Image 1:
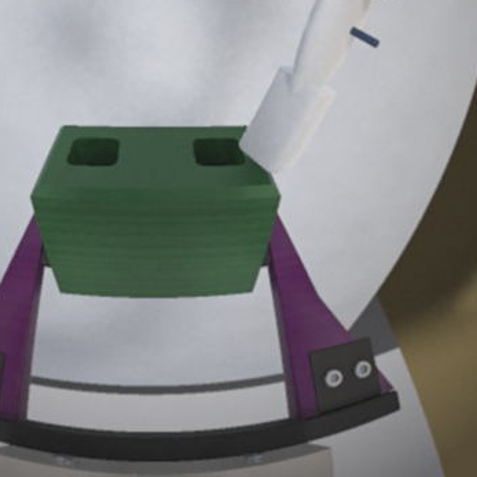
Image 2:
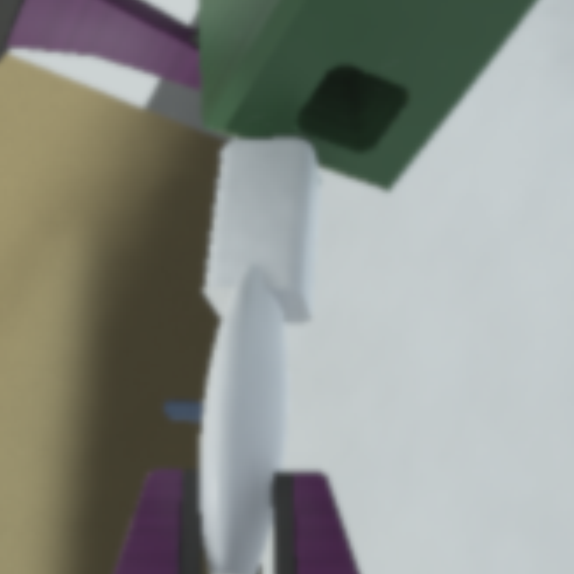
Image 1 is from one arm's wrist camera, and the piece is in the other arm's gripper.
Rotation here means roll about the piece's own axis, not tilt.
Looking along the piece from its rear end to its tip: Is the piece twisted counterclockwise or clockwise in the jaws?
counterclockwise
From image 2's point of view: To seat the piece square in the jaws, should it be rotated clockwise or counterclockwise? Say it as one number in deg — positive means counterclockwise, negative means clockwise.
-13
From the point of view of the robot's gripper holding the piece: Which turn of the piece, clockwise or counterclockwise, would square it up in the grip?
clockwise
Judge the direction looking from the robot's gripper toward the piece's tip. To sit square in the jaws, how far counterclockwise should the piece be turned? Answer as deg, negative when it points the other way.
-13
